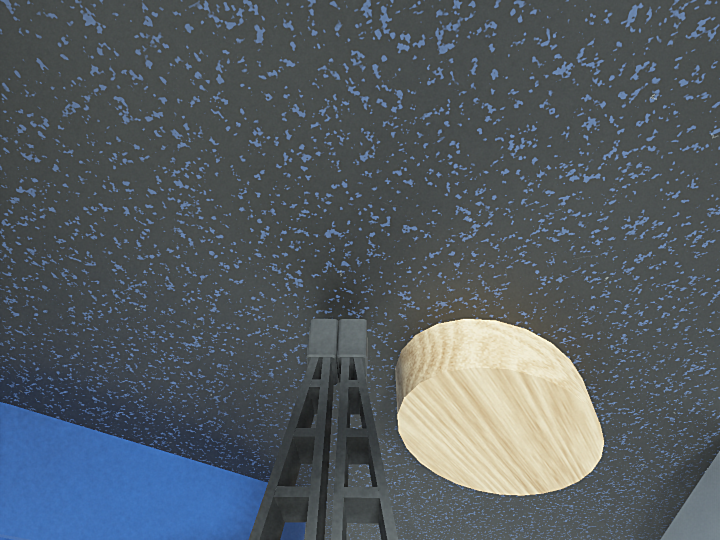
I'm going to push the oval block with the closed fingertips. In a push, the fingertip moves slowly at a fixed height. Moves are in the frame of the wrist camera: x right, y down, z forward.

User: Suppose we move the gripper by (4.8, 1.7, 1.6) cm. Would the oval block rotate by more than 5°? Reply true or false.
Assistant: true

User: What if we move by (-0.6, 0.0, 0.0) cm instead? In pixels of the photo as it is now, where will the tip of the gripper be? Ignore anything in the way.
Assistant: (322, 333)

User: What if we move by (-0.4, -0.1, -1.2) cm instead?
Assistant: (324, 335)

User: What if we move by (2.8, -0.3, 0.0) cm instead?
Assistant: (426, 324)
